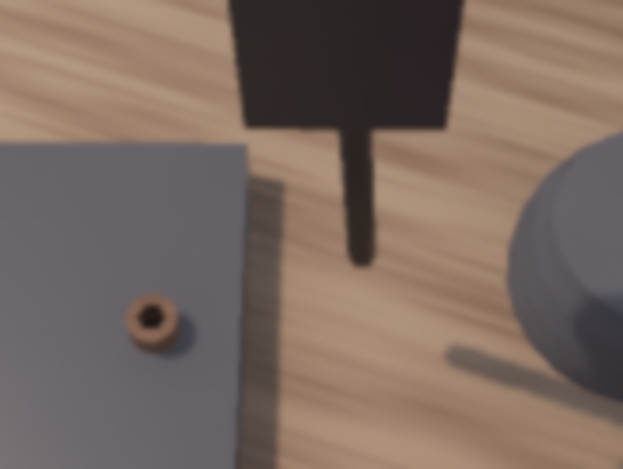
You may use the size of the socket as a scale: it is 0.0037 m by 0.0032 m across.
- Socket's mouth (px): (151, 317)
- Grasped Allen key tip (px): (362, 257)
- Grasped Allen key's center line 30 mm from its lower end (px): (356, 143)
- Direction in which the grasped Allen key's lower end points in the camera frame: [0.00, 0.40, 0.92]
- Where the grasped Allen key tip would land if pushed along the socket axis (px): (361, 290)
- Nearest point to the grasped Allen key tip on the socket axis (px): (142, 285)
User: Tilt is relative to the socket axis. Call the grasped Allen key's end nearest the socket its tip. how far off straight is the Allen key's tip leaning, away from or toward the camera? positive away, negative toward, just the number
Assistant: +2°
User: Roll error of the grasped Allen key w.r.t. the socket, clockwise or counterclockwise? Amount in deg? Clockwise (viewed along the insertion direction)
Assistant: Unclear from this view: somewhere between 16° clockwise and 17° counterclockwise. I'd look again from closer, or from another side.
